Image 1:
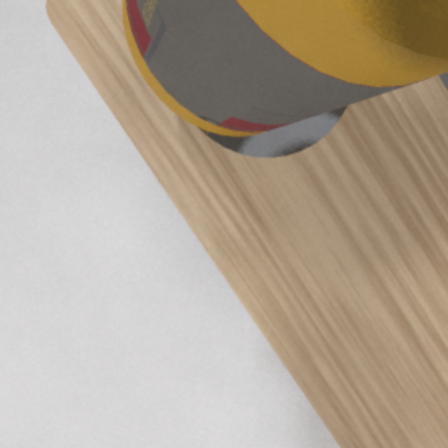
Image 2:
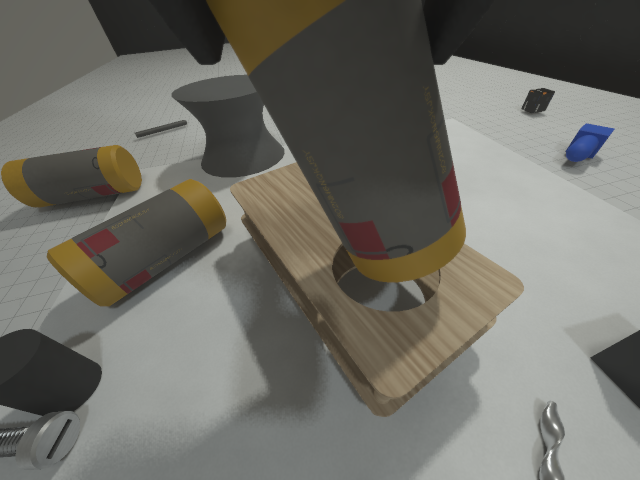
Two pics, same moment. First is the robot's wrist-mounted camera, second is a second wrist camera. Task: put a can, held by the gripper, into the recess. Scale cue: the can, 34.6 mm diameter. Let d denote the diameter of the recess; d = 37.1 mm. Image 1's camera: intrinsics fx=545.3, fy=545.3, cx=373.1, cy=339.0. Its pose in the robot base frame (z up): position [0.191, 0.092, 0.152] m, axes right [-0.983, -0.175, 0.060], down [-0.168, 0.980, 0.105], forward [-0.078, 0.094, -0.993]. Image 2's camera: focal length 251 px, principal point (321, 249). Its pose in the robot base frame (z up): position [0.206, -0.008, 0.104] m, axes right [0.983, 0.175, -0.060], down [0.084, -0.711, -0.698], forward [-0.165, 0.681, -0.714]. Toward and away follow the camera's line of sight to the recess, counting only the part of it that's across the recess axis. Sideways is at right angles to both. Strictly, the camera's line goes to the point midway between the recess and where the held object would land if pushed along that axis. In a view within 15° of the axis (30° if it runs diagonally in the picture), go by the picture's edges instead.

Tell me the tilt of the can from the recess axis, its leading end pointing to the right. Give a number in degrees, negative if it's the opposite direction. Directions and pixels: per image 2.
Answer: 25

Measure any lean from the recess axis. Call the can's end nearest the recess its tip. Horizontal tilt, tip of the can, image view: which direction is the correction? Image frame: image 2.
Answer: Left

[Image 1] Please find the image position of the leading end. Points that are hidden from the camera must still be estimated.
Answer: (226, 36)

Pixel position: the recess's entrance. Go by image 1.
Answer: (264, 63)

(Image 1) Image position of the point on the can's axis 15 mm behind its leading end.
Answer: (247, 13)

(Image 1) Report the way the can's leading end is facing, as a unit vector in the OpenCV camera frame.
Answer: [-0.45, -0.23, 0.86]

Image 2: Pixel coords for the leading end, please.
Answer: (405, 244)

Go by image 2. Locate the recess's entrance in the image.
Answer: (384, 264)

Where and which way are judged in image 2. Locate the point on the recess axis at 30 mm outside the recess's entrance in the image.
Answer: (397, 191)

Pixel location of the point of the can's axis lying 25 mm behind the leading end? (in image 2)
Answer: (379, 177)

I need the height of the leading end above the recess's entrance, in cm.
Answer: 1.03

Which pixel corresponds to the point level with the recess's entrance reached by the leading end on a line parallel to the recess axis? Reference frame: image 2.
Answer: (400, 265)

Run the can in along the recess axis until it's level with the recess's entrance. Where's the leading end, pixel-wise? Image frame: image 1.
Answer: (236, 59)

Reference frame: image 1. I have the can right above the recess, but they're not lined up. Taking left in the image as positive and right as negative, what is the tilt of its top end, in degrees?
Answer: -19°

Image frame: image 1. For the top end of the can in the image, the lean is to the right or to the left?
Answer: right
